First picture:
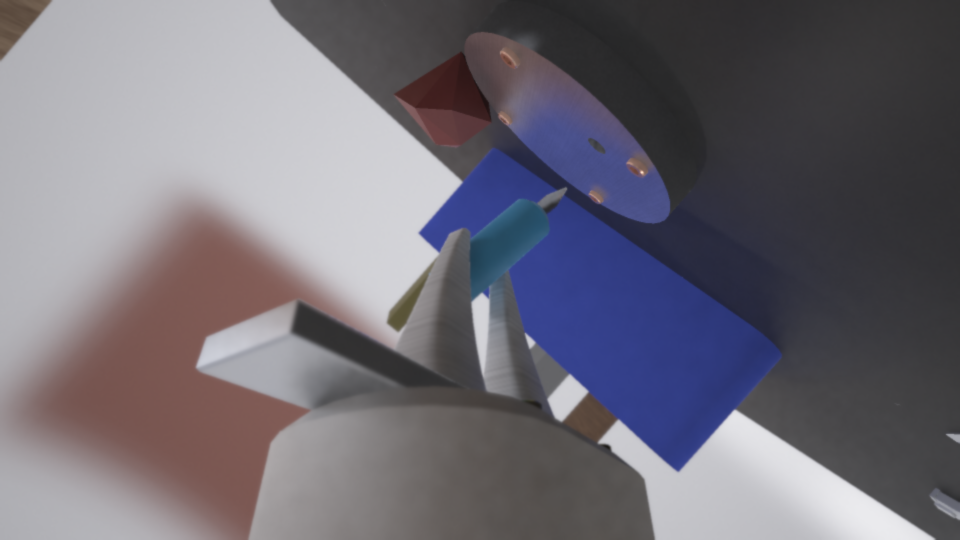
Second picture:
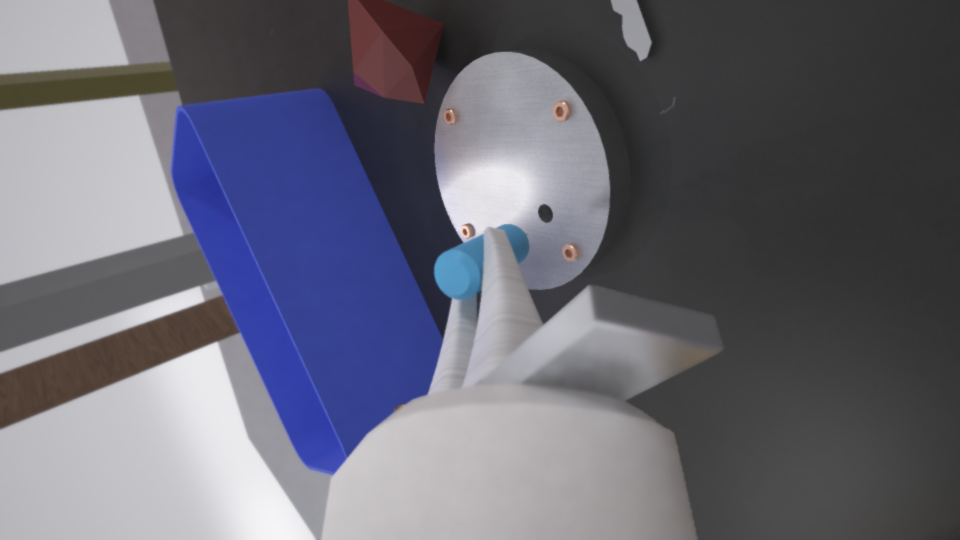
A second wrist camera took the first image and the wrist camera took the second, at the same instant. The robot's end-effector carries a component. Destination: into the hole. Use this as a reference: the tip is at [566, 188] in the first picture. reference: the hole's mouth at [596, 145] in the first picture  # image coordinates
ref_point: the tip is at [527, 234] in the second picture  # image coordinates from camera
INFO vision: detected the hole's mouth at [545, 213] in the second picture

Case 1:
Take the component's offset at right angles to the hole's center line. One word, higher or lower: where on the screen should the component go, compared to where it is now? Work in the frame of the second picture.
higher
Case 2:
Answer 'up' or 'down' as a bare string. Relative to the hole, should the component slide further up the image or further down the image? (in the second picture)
up
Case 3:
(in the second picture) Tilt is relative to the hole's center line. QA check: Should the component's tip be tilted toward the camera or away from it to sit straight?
The tip should be tilted 22.4° toward the camera.
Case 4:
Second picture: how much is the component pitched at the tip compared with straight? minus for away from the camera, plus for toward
-22.4°
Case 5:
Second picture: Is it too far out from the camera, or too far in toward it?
Too far in toward the camera, 5.6 mm.
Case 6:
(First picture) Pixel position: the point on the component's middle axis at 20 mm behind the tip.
[521, 226]
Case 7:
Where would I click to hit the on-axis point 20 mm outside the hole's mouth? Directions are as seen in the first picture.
[555, 193]
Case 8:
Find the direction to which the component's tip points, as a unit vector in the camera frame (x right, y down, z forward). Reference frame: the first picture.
[0.71, -0.61, 0.35]
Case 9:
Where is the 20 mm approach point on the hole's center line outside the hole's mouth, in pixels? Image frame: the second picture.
[508, 228]
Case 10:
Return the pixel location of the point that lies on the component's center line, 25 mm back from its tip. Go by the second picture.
[497, 251]
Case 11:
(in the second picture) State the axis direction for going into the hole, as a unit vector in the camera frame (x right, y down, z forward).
[0.73, -0.34, 0.60]
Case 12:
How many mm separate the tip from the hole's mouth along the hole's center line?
18.1 mm
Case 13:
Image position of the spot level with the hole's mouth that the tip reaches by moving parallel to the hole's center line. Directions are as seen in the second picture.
[560, 220]
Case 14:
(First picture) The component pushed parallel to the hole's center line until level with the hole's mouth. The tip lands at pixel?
[605, 143]
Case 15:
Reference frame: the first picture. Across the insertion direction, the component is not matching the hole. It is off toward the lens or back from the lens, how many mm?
Toward the lens, 6.9 mm.
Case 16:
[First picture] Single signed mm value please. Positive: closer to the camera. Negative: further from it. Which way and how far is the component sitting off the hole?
6.9
